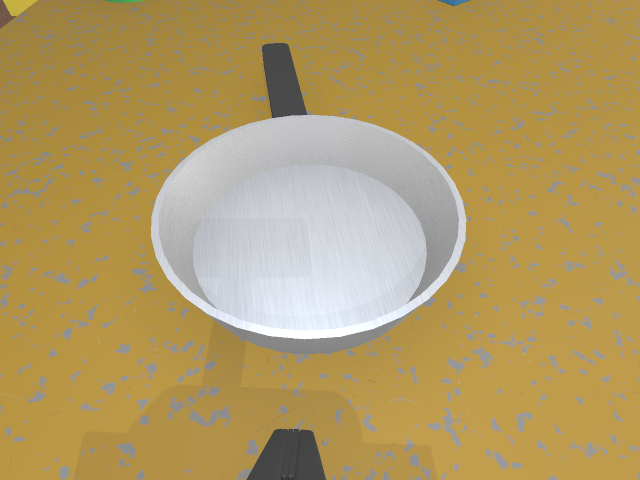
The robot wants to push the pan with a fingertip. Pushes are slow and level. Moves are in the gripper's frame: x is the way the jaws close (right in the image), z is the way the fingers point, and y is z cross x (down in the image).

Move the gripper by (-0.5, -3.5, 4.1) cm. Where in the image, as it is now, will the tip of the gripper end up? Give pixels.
(293, 306)

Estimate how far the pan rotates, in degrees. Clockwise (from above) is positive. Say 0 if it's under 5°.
0

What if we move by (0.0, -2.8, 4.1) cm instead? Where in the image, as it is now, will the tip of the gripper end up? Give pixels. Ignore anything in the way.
(302, 321)

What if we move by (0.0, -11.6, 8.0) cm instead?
(311, 133)
